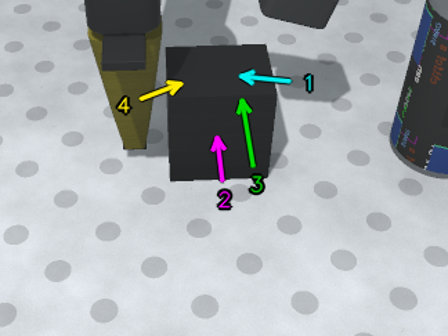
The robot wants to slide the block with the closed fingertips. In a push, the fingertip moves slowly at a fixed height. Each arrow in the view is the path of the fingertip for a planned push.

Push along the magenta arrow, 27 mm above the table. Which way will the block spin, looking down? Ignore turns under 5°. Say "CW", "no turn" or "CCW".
no turn
